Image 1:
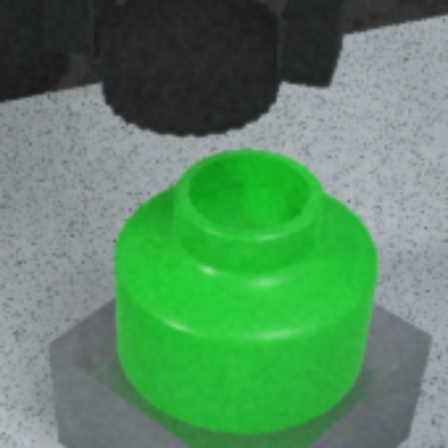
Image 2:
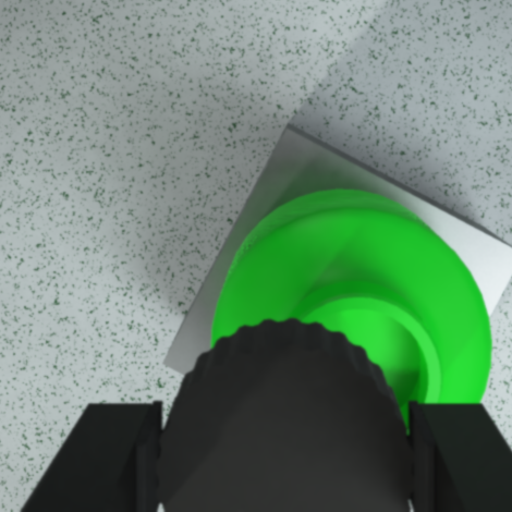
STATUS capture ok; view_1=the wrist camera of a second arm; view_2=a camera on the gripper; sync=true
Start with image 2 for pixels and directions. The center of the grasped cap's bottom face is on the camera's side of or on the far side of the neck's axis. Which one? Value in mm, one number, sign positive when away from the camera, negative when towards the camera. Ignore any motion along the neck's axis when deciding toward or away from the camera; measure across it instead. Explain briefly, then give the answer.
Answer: Image 2: leading end at (285, 433), neck at (358, 378)
Image 1: leading end at (189, 86), neck at (248, 191)
Let g be the gap along the axis, d the offset away from image 2's camera, and s the offset to the right in image 2
s ≈ -19.0 mm
In image 2 it looks 7.5 mm out along the axis: 0.36 g + 0.92 d + 0.11 s = 7.5
In image 1 it looks 29.1 mm out along the axis: 0.79 g - 0.61 d - 0.04 s = 29.1
Solving: g = 33.7 mm, d = -2.8 mm
Answer: -2.8

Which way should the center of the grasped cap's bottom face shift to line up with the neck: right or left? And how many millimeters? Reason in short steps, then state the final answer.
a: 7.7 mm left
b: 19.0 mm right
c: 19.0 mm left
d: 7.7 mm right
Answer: Leading end at (285, 433), neck at (358, 378)
Gap along the axis ≈ 33.6 mm
Pushed straight on, it lands at (286, 376)
Its miss has a component of 71.8 px left
Scale that way ≈ 3.78 px/mm
Offset = 71.8 / 3.78 = 19.0 mm
Answer: b
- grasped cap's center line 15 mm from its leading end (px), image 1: (191, 39)
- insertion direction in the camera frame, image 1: [0.05, 0.70, 0.71]
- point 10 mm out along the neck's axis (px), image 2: (362, 394)
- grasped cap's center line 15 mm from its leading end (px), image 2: (285, 467)
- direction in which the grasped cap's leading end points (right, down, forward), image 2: [0.00, 0.00, 1.00]
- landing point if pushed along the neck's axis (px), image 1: (188, 180)

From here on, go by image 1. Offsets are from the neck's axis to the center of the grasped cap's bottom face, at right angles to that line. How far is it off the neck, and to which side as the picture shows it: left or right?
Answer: 18.6 mm to the left

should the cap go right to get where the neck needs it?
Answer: yes
